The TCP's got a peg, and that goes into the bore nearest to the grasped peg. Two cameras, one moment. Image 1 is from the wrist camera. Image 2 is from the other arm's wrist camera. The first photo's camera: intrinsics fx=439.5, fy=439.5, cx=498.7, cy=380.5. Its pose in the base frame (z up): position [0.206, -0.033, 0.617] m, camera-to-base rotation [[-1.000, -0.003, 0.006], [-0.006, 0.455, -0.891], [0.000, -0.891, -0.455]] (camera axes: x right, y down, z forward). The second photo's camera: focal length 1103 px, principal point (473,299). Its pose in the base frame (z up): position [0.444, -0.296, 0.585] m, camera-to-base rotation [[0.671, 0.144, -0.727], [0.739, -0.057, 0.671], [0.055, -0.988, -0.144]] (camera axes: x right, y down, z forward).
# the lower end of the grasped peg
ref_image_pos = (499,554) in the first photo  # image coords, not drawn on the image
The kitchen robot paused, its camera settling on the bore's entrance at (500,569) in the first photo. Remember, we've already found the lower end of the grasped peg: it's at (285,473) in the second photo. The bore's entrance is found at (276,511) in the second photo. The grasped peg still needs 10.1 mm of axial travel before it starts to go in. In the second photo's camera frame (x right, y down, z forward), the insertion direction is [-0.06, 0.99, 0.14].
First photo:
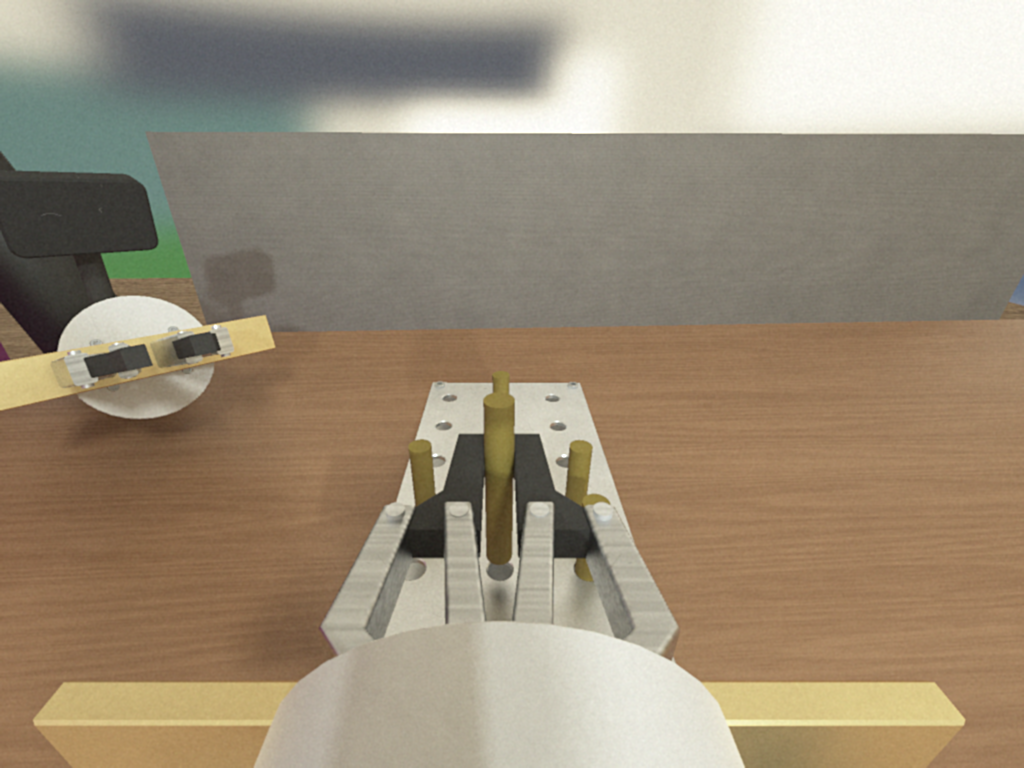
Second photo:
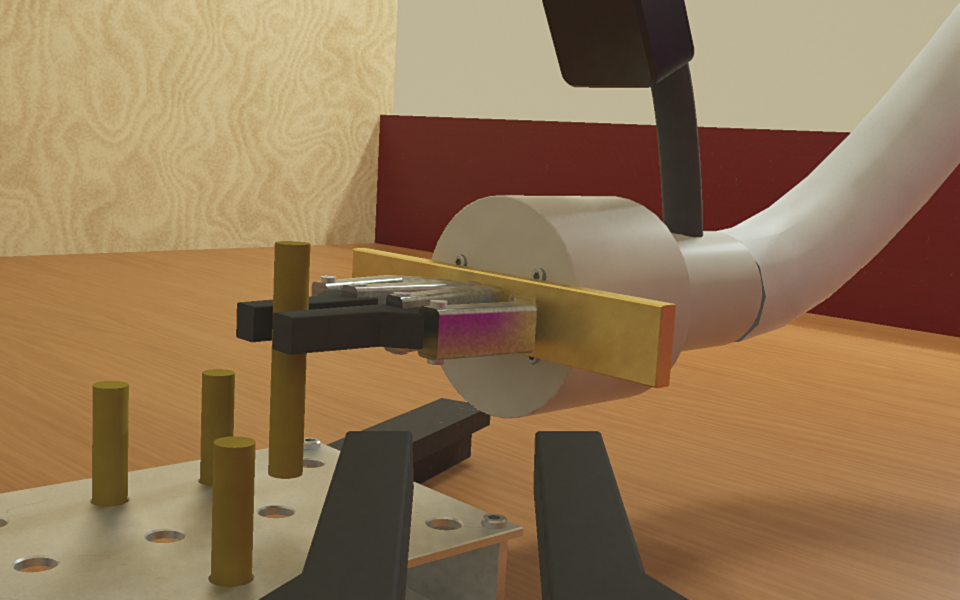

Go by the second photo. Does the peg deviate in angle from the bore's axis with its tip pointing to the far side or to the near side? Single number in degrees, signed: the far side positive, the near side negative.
0
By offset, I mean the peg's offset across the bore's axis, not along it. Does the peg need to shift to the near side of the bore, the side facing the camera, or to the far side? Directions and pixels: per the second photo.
near
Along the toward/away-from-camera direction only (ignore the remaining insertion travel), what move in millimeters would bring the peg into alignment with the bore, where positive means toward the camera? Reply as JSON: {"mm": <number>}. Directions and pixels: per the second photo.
{"mm": 1.0}
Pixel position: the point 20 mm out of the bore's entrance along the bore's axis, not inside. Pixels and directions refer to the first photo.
(500,528)
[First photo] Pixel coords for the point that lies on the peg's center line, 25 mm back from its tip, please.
(499,498)
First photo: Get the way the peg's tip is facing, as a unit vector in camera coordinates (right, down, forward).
[0.00, 0.89, 0.45]
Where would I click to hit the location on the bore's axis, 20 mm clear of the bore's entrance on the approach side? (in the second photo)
(278,438)
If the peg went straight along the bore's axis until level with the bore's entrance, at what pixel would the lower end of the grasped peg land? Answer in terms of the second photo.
(284,510)
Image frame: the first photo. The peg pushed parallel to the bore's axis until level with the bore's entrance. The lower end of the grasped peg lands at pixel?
(499,574)
